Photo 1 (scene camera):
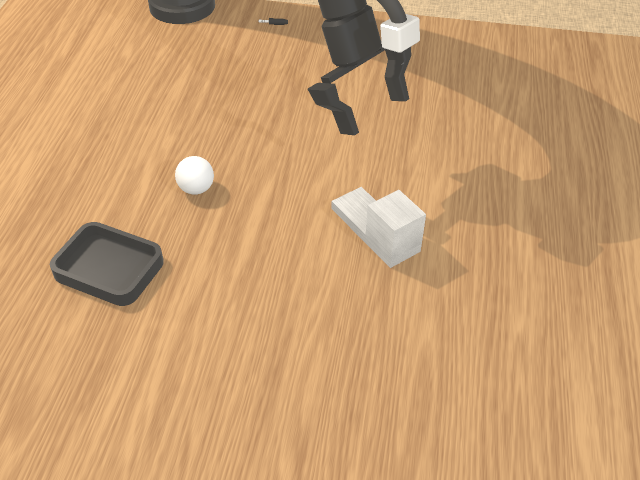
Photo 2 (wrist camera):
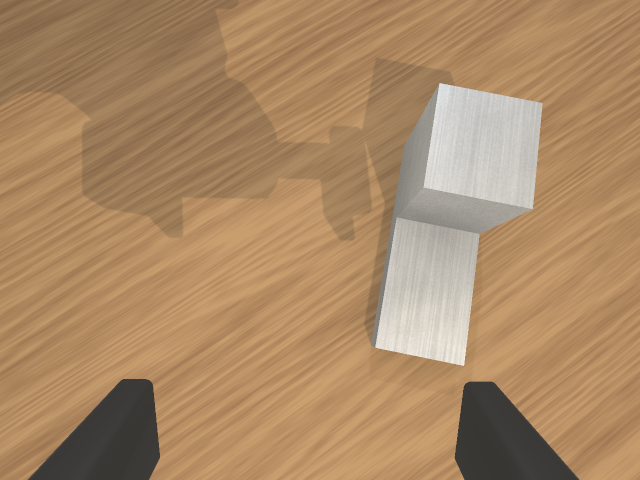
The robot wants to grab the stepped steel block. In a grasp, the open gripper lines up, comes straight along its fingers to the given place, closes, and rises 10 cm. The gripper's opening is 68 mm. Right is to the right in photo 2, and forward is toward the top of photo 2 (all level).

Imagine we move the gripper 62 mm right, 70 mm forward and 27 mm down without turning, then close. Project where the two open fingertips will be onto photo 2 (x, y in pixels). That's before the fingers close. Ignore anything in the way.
[394, 171] and [595, 175]

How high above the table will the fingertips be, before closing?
57 mm

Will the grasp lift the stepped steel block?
No.

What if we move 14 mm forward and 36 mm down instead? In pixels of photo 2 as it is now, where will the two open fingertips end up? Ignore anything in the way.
[205, 343] and [413, 345]

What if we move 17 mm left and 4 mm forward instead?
[80, 405] and [382, 406]

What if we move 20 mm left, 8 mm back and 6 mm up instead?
[44, 470] and [378, 471]

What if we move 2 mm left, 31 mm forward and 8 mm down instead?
[170, 283] and [431, 286]

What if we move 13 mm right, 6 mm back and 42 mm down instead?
[247, 405] and [450, 406]

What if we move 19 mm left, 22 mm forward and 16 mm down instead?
[118, 318] and [364, 321]

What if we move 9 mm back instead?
[153, 465] and [461, 466]

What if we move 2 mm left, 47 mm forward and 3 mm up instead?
[158, 212] and [441, 216]
